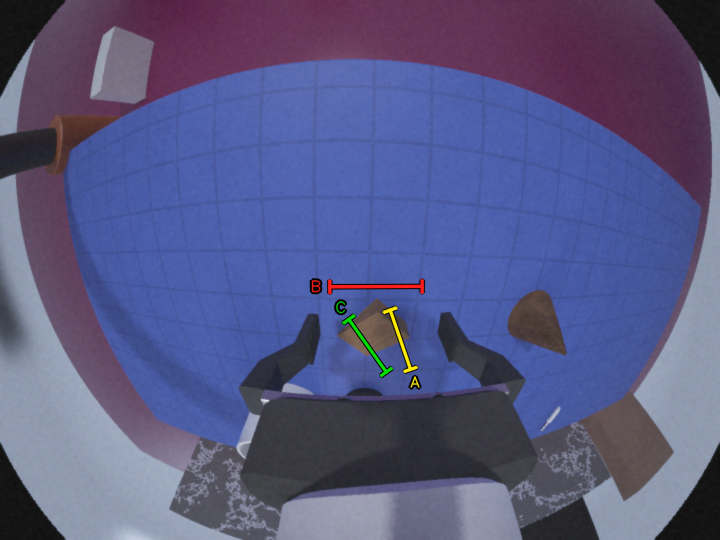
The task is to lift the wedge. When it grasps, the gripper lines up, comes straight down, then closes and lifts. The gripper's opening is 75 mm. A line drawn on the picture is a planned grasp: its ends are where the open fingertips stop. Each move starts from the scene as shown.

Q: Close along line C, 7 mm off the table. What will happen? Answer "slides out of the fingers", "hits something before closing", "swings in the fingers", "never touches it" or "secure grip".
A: slides out of the fingers

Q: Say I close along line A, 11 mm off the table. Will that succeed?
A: No.
